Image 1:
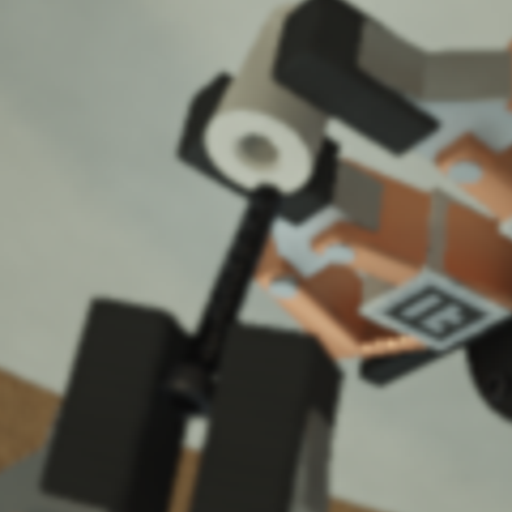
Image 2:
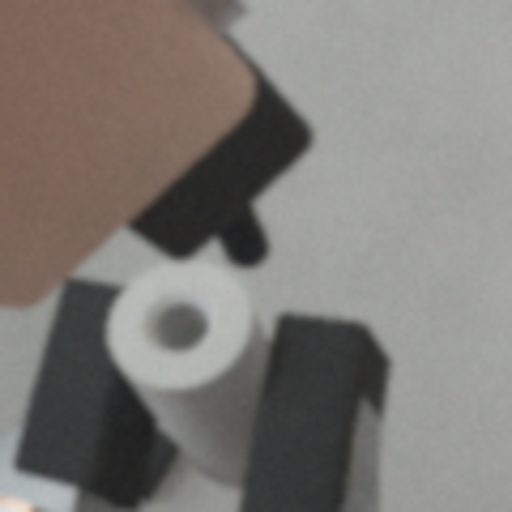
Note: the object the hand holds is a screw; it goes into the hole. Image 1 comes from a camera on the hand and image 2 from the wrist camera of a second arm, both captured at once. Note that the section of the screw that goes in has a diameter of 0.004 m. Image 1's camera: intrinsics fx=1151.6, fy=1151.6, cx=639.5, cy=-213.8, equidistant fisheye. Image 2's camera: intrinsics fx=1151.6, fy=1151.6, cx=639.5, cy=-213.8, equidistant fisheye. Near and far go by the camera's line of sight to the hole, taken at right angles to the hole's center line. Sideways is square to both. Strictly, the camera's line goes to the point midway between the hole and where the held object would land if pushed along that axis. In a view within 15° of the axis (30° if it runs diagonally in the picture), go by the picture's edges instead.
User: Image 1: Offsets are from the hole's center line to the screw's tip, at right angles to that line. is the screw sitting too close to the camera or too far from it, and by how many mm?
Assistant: too close to the camera, 10.3 mm
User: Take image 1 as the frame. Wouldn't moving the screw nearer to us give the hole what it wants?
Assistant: No
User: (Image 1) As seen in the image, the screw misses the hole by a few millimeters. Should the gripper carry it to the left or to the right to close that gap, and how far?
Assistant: To the left, 3.3 mm
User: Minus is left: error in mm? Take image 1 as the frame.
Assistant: 3.3 mm
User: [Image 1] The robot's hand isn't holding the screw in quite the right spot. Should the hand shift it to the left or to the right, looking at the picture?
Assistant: It should shift it to the left.
